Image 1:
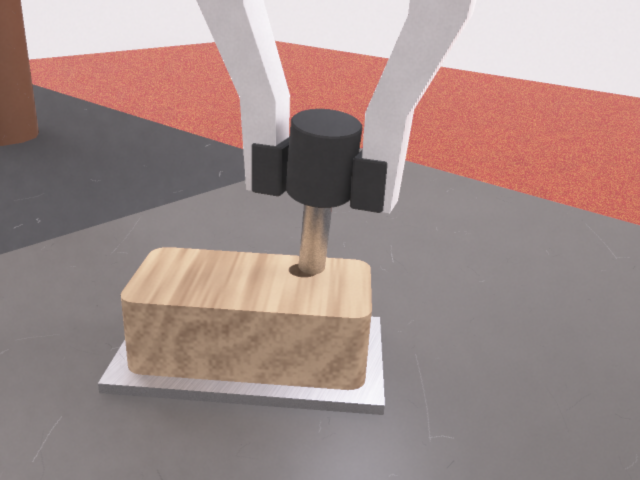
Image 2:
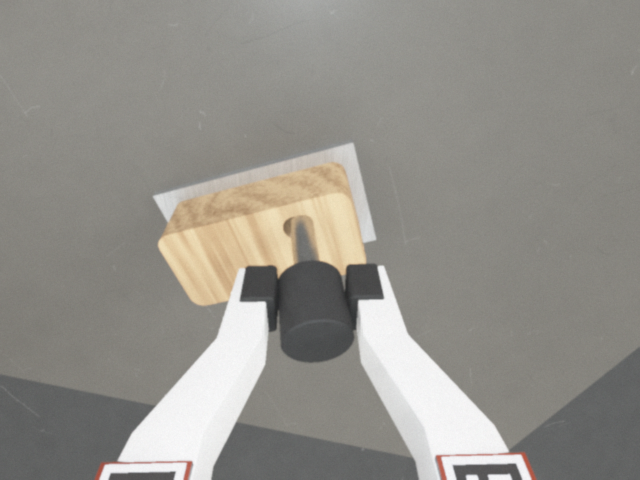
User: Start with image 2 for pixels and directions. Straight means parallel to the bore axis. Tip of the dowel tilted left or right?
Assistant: Left
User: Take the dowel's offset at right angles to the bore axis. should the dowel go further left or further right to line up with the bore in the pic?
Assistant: further left
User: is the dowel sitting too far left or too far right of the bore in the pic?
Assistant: too far right
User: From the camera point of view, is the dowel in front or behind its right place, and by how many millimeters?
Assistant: In front, 2.3 mm
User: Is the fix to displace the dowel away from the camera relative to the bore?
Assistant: Yes
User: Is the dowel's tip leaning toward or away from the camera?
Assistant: It's leaning toward the camera.
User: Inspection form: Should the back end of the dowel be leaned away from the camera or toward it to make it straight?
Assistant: The back end should be leaned 7° toward the camera.
